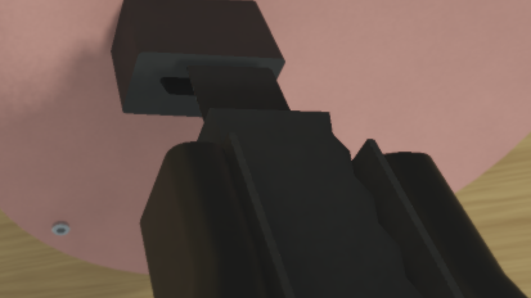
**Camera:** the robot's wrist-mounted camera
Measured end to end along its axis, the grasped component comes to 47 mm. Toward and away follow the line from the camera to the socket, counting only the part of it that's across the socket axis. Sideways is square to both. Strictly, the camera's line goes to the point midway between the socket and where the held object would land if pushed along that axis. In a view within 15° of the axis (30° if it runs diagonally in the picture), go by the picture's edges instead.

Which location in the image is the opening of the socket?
(200, 87)
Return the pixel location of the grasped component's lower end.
(226, 72)
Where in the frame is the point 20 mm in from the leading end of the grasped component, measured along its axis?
(263, 170)
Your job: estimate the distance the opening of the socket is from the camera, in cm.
10.8 cm
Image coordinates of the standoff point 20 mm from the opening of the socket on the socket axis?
(231, 180)
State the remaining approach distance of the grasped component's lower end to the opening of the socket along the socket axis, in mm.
3.1 mm
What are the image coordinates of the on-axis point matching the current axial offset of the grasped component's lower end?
(204, 100)
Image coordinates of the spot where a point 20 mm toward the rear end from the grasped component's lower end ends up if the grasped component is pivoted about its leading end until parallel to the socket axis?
(263, 170)
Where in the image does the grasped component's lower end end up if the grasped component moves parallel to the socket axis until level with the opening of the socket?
(221, 60)
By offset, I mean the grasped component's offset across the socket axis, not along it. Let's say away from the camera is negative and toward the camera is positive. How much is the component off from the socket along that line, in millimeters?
+3.8 mm
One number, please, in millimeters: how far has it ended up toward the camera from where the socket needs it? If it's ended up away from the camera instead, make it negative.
+3.8 mm
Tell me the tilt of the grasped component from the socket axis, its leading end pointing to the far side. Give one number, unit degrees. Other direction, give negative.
0.0
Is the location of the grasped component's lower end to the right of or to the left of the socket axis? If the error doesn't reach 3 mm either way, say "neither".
right
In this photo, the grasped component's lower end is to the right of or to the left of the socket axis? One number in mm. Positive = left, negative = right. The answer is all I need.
-4.1
